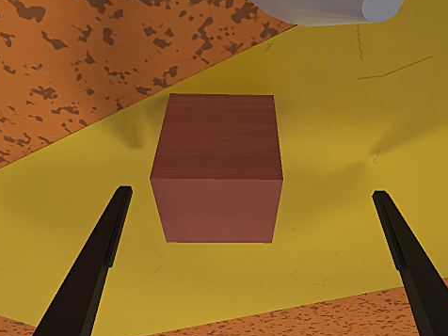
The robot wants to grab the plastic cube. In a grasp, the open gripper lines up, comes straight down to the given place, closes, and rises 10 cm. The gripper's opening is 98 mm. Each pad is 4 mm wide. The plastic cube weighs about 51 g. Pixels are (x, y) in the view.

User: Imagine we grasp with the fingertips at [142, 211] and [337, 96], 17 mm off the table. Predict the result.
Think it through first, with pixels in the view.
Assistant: Way in: clear.
The fingers overlap it by 22 mm from their tips.
Width at the pads: 53 mm
Once gripped, the pads press on it about 15° from head-on.
Weight: about 51 g
Center of mass: [220, 167], 1 mm horizontally from the middle of where it's gripped
The pads can hold that.
Answer: It's held firmly, and lifts cleanly.
